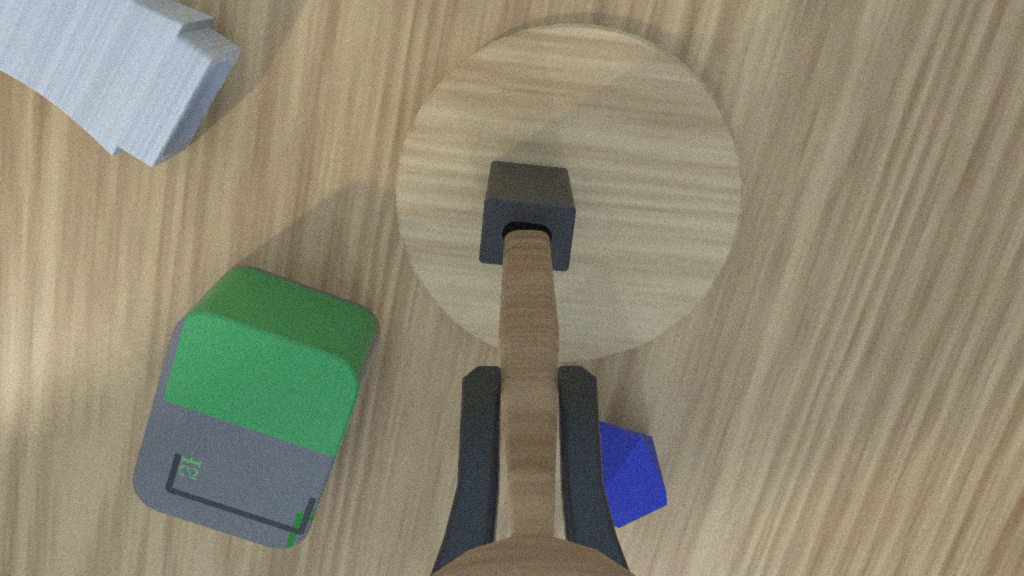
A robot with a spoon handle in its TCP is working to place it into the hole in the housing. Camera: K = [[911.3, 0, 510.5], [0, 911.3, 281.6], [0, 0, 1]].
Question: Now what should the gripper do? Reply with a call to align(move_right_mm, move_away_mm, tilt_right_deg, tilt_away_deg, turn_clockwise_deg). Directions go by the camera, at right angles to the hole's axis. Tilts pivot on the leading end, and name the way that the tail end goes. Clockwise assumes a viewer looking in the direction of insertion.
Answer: align(0.0, -0.1, 0, 0, 7)
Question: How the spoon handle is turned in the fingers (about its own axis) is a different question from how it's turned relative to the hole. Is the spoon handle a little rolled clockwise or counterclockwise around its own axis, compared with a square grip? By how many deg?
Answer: 0°
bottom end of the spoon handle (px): (527, 236)
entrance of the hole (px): (527, 235)
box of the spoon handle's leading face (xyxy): [513, 229, 540, 242]
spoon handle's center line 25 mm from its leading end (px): (527, 273)
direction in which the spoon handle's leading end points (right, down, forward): [0.01, -0.33, 0.94]
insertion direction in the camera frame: [0.01, -0.33, 0.94]
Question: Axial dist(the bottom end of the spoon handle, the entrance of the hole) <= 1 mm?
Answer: yes
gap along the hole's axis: 0.2 mm
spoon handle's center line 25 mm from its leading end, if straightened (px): (527, 273)
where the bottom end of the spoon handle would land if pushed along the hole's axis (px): (527, 236)
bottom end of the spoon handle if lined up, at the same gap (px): (527, 235)
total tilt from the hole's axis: 0°
